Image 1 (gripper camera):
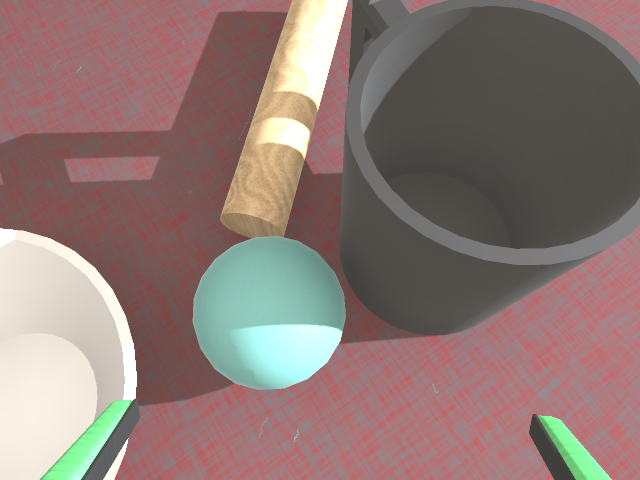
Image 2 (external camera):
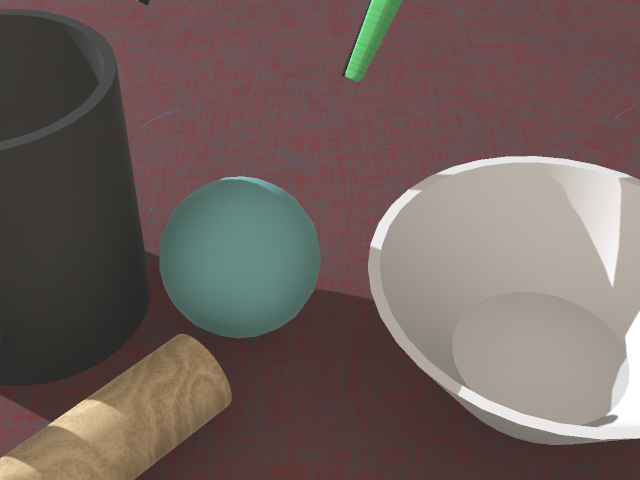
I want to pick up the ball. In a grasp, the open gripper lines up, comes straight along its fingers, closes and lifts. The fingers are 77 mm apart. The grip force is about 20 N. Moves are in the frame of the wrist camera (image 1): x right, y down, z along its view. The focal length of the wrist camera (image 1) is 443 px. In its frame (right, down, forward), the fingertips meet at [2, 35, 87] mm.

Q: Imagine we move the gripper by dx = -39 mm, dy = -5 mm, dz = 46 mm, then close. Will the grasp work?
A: No

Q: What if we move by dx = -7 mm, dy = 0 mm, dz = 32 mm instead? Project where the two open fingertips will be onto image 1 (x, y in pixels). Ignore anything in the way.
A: [159, 362] and [445, 372]

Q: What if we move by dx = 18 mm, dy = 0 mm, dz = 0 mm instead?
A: [226, 408] and [620, 423]

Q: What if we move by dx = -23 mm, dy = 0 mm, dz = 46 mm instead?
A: [125, 350] and [380, 359]

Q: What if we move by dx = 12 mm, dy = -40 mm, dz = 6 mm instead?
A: [206, 208] and [573, 216]

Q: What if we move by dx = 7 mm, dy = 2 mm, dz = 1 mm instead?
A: [174, 415] and [564, 430]

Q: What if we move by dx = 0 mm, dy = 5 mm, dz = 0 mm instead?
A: [139, 435] and [530, 451]
